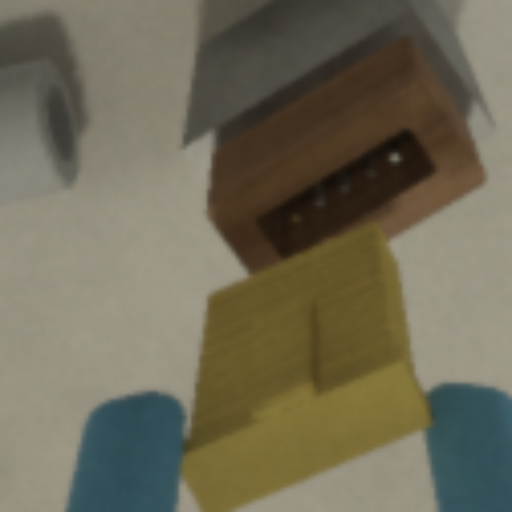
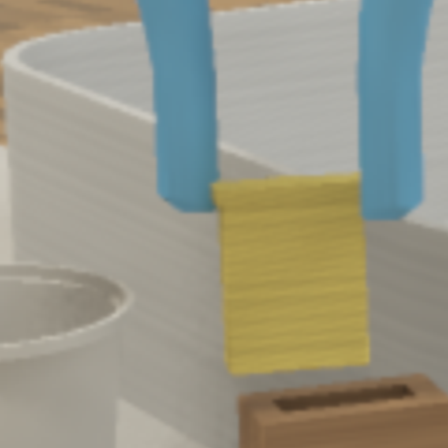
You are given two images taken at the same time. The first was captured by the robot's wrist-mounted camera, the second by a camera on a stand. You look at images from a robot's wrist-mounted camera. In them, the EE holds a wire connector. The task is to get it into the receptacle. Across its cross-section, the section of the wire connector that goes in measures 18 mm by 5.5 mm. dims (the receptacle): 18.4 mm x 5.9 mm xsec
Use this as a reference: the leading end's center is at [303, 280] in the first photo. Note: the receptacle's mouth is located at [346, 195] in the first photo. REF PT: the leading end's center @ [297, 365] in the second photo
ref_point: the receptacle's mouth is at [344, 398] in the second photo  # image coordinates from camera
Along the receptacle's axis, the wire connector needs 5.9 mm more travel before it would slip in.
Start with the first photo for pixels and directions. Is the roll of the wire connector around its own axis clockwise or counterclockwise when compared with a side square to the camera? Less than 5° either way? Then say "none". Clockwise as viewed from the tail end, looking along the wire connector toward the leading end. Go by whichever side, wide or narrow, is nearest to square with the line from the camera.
Counterclockwise

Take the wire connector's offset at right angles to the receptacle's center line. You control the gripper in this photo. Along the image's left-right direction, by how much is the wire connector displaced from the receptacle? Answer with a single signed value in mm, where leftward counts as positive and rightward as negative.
+5 mm

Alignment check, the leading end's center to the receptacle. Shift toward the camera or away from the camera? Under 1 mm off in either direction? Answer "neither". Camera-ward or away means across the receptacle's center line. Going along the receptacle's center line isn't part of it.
Toward

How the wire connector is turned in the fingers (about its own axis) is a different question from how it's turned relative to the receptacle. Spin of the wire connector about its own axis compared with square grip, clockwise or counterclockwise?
Counterclockwise

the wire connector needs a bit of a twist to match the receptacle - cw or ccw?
ccw

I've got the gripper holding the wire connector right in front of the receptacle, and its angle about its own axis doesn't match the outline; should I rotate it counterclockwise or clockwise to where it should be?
Rotate it 7° counterclockwise.
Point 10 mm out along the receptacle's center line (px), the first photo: [352, 249]
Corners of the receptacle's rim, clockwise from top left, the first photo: [253, 219], [408, 125], [439, 171], [285, 263]
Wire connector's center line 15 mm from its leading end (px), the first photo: [303, 373]
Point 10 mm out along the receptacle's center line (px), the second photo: [342, 324]
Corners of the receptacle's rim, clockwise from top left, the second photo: [270, 399], [405, 383], [419, 396], [282, 412]
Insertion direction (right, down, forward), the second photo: [0.02, 0.97, 0.23]
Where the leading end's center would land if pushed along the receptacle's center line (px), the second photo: [298, 409]
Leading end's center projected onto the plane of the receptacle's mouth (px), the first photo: [301, 247]

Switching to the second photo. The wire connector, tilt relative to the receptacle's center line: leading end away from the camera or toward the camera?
Toward

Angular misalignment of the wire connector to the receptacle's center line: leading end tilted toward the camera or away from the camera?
Toward

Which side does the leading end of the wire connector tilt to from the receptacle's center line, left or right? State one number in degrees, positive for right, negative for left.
+1
